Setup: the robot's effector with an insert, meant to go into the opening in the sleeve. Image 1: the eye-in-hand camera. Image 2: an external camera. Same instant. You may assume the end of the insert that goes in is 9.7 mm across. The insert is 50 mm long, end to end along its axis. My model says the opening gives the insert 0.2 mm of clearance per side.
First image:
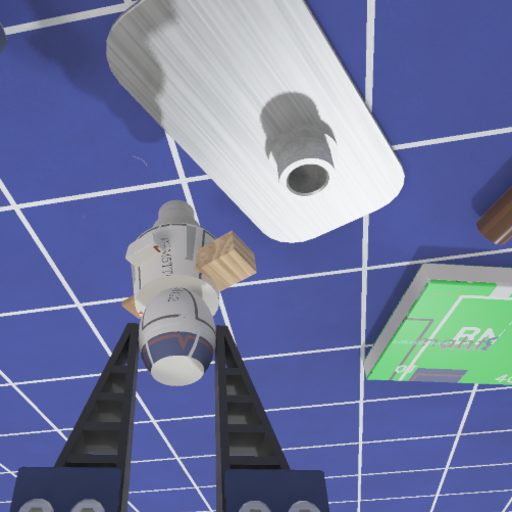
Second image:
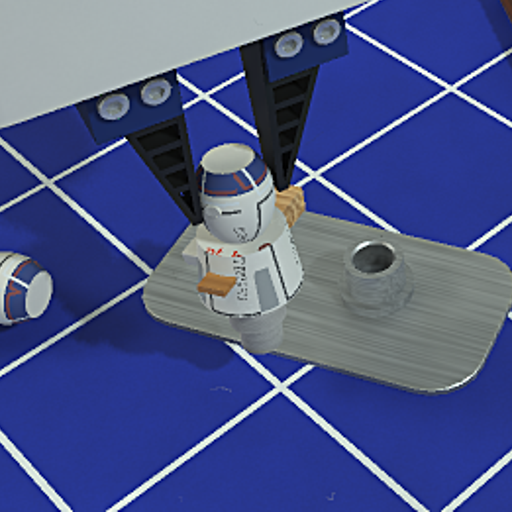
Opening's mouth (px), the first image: [307, 180]
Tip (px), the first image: [176, 213]
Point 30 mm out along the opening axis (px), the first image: [324, 270]
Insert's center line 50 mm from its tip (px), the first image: [177, 369]
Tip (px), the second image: [262, 340]
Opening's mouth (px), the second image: [373, 256]
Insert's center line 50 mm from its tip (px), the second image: [228, 160]
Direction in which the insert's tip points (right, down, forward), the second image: [0.05, 0.86, 0.51]
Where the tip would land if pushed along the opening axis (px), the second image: [263, 345]
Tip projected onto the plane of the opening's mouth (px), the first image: [176, 208]
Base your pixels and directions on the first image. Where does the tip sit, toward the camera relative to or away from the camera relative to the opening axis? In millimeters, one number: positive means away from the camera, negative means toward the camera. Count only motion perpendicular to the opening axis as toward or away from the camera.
+6.6
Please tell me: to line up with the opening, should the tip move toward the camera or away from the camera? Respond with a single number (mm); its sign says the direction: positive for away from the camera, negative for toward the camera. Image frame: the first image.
-6.6
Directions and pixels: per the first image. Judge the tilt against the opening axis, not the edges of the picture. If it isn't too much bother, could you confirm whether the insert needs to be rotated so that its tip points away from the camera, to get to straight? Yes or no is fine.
No
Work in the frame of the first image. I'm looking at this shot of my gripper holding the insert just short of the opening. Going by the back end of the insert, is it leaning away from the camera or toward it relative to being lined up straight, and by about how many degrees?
Toward the camera, 5°
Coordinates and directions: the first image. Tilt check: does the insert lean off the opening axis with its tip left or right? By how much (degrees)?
Left, 3 deg
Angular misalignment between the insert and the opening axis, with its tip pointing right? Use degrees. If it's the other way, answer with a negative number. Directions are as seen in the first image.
-3
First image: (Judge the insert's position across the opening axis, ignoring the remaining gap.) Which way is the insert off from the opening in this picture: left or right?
left
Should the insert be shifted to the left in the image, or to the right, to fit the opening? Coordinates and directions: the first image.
It should be shifted to the right.
